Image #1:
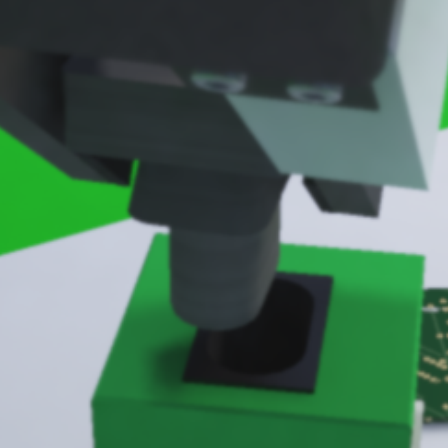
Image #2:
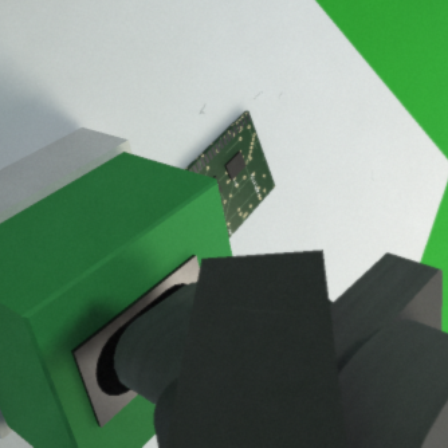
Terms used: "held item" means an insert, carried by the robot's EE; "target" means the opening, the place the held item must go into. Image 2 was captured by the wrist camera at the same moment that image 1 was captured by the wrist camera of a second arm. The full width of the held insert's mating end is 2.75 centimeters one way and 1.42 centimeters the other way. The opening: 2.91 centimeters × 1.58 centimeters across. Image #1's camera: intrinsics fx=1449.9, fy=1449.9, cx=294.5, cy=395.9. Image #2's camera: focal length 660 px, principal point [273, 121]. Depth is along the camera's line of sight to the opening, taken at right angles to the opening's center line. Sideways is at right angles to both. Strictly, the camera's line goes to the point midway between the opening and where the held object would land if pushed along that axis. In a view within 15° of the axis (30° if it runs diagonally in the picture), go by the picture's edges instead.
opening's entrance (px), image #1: [262, 323]
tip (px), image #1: [226, 285]
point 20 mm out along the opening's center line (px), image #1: [264, 214]
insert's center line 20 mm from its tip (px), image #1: [226, 172]
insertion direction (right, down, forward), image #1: [-0.03, 0.81, 0.59]
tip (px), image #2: [165, 329]
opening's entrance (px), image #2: [151, 337]
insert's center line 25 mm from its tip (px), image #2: [259, 378]
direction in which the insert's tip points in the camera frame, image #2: [-0.78, -0.16, 0.61]
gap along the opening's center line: 7.0 mm
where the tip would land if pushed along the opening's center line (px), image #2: [143, 318]
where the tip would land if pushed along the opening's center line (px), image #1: [226, 322]
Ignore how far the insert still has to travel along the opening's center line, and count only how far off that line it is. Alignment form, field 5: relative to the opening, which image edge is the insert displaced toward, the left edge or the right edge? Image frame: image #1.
Left edge
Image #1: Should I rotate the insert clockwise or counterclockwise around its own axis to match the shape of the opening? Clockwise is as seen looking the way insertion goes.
counterclockwise
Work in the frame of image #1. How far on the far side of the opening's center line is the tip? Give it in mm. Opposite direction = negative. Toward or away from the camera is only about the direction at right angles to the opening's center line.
0.2
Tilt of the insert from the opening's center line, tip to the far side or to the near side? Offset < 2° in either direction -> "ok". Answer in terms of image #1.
ok
